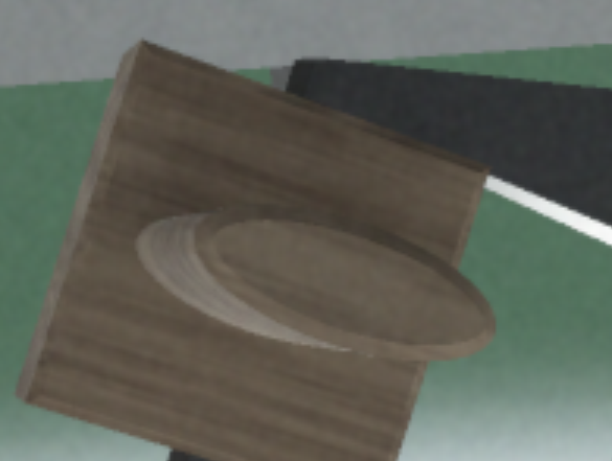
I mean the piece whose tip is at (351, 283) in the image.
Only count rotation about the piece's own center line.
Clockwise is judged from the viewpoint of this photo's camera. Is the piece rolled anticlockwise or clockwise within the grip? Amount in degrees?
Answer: 0°
